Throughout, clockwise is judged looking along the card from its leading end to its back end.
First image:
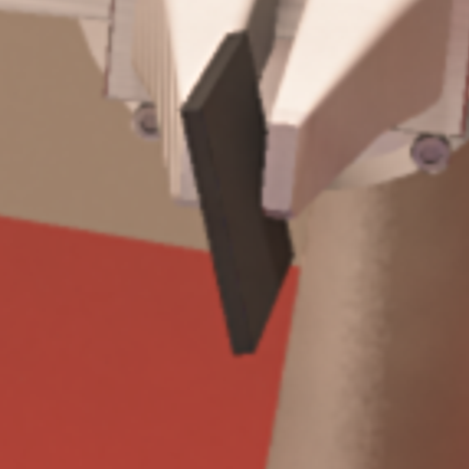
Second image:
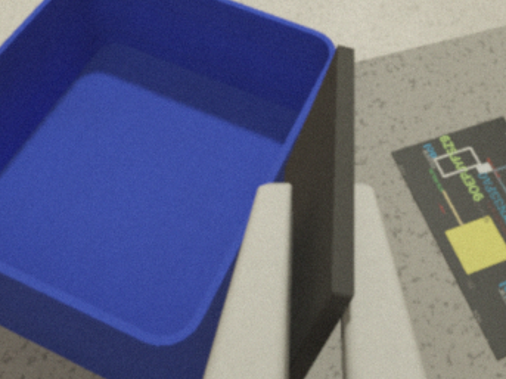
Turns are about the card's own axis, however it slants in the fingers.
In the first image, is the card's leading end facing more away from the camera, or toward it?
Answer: Toward
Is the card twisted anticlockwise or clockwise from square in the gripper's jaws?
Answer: Anticlockwise
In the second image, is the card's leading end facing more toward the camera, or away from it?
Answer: Away
